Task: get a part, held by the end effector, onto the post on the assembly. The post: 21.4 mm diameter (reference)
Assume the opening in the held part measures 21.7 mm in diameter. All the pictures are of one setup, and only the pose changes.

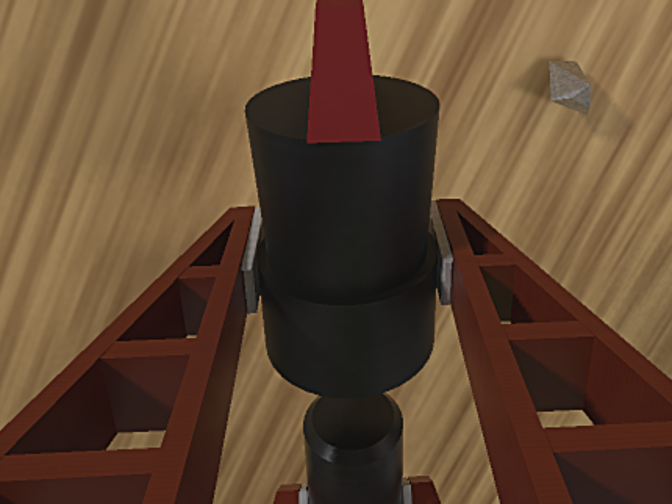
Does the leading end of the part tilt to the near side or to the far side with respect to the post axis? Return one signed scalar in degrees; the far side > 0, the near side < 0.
0.0
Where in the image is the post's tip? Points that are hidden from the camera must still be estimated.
x=352, y=414
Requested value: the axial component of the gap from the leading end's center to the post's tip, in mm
21 mm

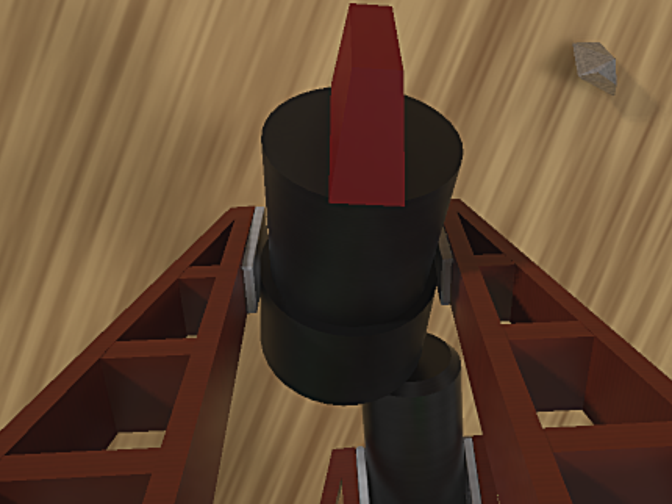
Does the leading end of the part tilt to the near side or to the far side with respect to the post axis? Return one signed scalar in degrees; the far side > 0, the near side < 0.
19.4
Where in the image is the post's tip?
x=409, y=354
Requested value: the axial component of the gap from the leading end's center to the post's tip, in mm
6 mm

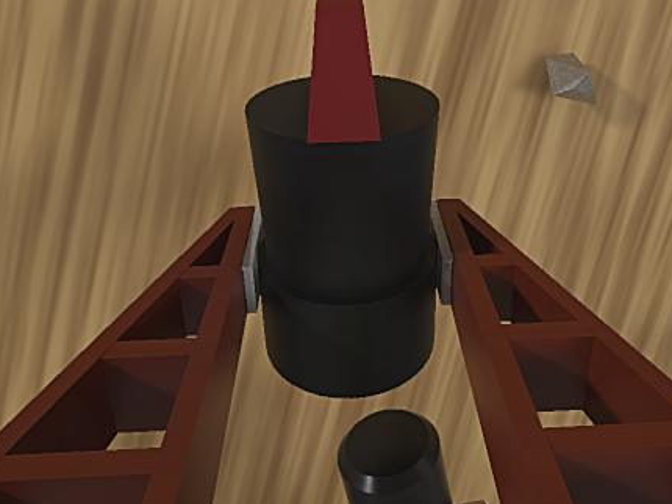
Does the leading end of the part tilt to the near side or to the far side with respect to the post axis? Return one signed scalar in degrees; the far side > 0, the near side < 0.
6.2
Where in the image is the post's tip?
x=386, y=441
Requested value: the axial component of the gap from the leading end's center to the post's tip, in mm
24 mm

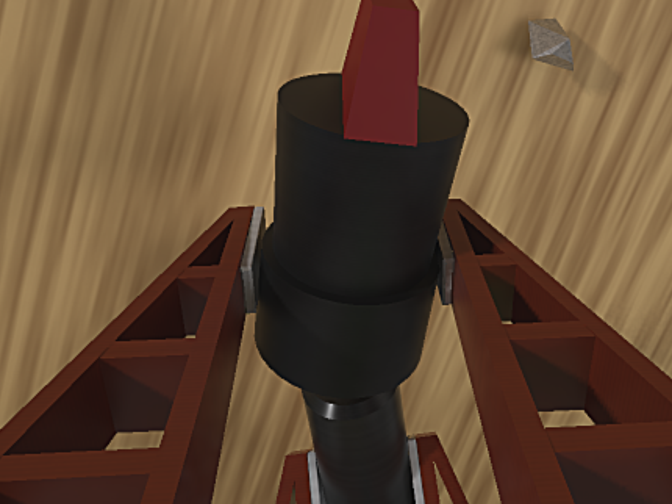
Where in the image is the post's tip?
x=348, y=373
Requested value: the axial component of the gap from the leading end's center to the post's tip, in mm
16 mm

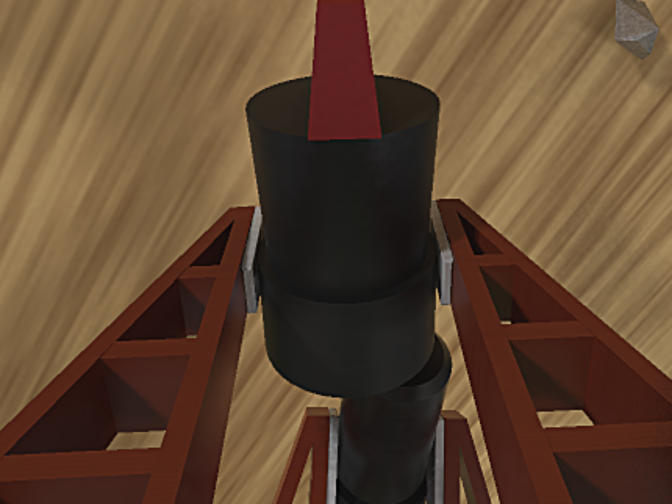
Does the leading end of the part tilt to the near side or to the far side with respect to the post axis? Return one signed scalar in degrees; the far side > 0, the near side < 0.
-7.2
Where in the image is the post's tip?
x=401, y=349
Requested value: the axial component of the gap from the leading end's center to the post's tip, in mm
3 mm

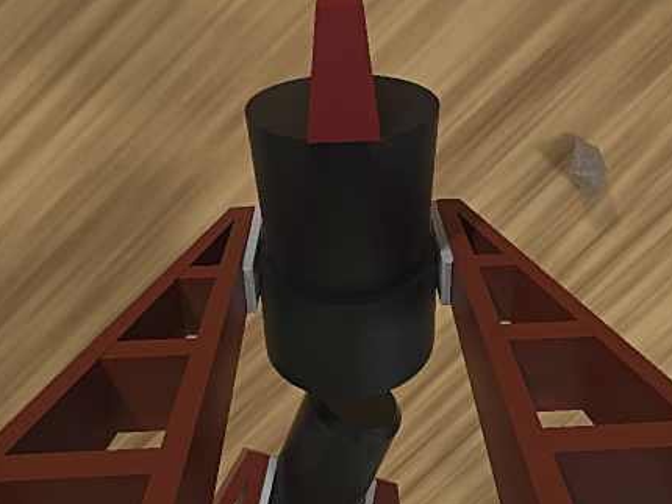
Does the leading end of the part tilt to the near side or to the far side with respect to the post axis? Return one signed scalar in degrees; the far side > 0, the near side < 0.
9.5
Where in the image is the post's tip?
x=358, y=395
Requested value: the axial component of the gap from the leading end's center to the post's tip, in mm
17 mm

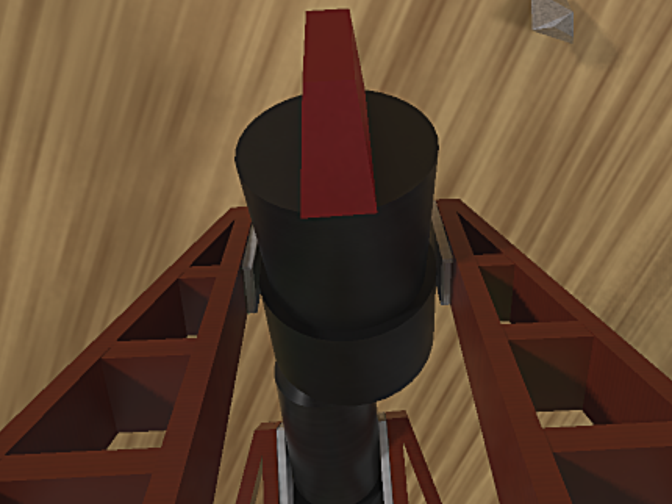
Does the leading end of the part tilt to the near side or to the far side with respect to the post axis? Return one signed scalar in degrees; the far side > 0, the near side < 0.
7.6
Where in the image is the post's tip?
x=323, y=358
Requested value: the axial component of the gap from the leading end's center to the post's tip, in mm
7 mm

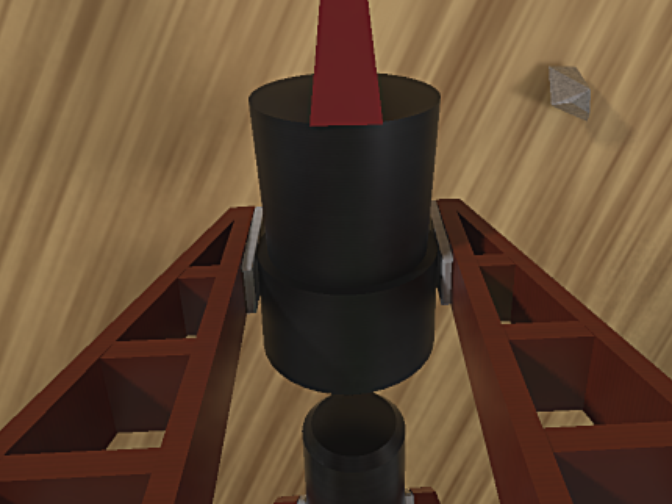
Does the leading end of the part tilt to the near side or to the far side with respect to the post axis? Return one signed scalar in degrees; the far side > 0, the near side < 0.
-1.5
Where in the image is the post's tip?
x=353, y=420
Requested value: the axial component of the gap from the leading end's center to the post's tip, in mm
20 mm
